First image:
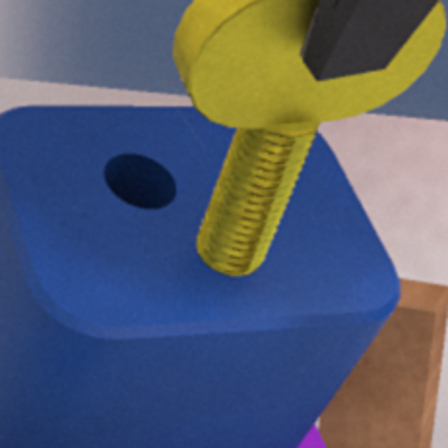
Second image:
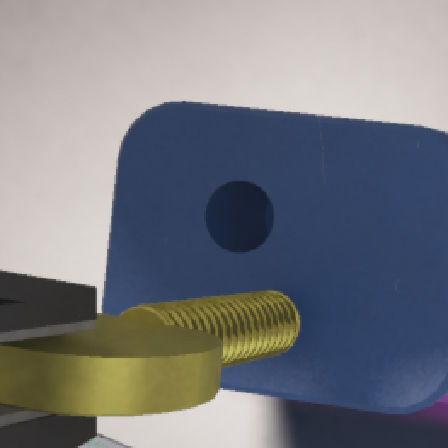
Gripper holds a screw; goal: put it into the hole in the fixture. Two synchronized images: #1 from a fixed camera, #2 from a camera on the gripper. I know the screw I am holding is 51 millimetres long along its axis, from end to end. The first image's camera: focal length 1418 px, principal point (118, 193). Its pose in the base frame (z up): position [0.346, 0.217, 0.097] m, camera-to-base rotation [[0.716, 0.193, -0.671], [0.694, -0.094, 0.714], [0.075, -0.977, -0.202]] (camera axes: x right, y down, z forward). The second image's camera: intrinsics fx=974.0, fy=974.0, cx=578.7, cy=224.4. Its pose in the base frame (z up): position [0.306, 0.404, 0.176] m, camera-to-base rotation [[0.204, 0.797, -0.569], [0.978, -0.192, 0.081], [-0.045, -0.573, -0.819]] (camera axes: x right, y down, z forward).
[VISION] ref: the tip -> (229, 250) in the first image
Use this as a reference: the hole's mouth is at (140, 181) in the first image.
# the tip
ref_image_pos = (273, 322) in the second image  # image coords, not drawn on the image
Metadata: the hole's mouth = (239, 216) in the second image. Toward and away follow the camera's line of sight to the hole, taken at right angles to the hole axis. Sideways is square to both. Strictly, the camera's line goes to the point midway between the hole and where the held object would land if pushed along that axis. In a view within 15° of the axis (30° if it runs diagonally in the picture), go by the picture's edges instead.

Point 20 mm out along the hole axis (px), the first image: (186, 81)
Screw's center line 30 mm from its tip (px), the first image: (287, 100)
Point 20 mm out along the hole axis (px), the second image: (167, 215)
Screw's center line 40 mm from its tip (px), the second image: (71, 357)
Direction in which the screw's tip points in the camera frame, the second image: [0.26, 0.00, 0.97]
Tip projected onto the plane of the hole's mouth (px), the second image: (278, 321)
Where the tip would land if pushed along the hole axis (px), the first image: (224, 259)
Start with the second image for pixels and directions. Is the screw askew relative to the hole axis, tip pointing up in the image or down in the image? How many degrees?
Down, 1 degree
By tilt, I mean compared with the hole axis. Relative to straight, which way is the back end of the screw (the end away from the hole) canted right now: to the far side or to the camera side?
Far side
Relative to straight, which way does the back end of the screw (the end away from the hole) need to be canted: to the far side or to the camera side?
Camera side
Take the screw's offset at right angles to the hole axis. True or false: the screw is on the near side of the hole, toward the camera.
True
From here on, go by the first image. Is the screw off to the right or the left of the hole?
It's off to the right.
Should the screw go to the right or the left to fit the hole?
It should go to the left.
